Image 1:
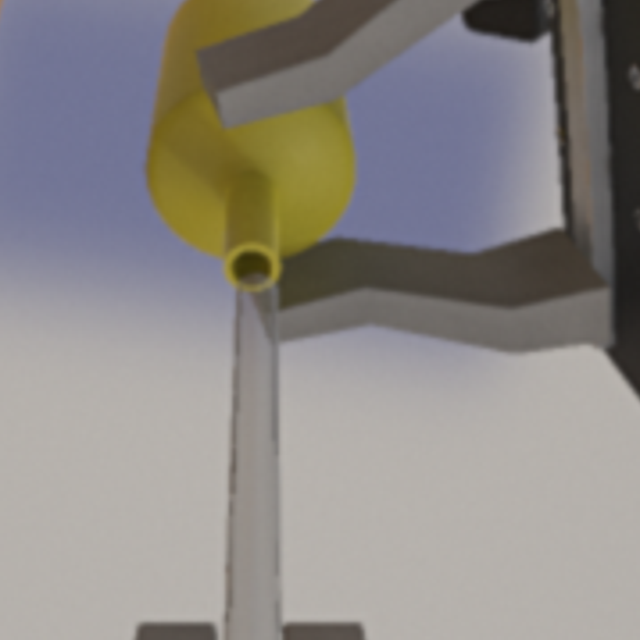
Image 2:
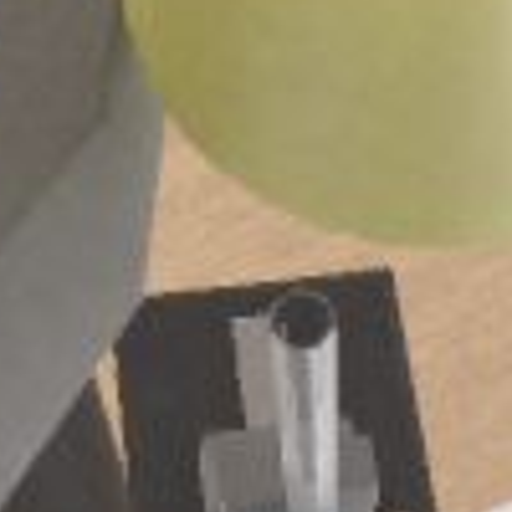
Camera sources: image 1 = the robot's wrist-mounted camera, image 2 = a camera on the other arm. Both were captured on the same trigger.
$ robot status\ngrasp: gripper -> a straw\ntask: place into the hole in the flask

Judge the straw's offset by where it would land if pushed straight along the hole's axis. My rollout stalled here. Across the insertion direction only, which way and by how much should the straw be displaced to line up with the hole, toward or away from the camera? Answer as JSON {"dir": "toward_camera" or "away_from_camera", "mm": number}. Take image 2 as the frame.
{"dir": "away_from_camera", "mm": 2.5}
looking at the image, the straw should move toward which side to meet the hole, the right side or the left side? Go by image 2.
the right side
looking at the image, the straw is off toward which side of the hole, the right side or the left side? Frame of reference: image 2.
the left side
